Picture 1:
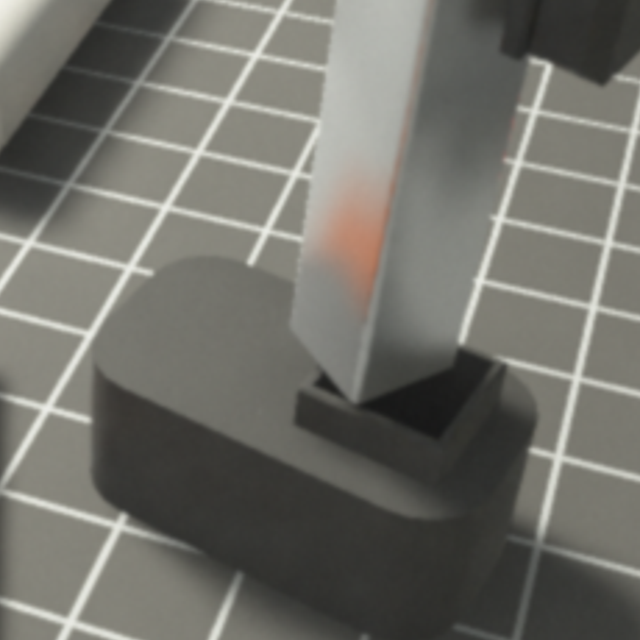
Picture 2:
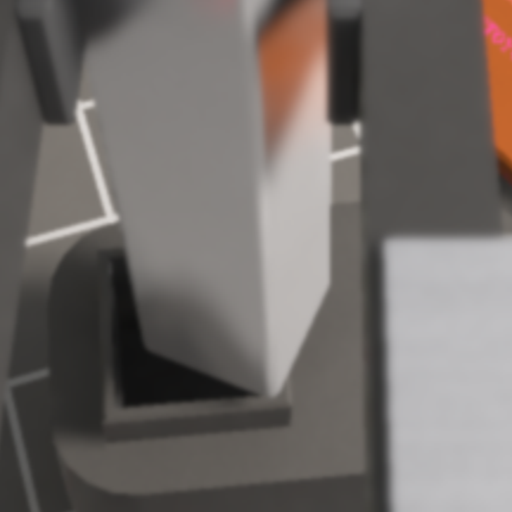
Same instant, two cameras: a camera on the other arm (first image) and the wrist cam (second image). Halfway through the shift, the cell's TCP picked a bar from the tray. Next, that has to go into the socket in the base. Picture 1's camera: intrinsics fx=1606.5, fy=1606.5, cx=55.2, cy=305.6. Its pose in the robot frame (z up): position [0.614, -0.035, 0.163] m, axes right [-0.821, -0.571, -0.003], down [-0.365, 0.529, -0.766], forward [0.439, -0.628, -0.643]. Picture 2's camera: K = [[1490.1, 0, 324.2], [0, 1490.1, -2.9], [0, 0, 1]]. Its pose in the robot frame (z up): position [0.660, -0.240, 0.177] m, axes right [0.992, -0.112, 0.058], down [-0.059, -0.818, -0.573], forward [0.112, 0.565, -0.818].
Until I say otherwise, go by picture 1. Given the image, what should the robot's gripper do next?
Swing the bar's top 4.9° further from the camera, pivoting on its lower end. Turn it 29.3° anticlockwise, as seen from its top. Move the bar 4.5 mm to the right and 1.6 mm nearer to the camera. Then push it straight in.
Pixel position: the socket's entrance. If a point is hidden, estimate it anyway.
[404, 373]
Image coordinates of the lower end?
[371, 344]
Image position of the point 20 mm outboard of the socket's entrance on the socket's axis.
[428, 245]
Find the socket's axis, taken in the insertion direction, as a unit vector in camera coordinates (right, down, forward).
[0.00, 0.77, 0.64]
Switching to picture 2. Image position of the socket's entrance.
[192, 324]
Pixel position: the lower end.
[238, 310]
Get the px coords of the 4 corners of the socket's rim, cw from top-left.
[109, 257], [264, 245], [279, 394], [114, 409]
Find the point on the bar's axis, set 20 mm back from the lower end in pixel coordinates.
[228, 211]
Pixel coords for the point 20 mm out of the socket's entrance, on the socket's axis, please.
[189, 240]
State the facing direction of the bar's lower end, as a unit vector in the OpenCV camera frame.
[0.00, 0.63, 0.78]
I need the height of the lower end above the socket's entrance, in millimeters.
2.5 mm
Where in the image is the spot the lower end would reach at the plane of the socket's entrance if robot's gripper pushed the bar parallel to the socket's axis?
[238, 320]
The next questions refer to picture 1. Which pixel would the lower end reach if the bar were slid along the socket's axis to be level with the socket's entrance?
[368, 359]
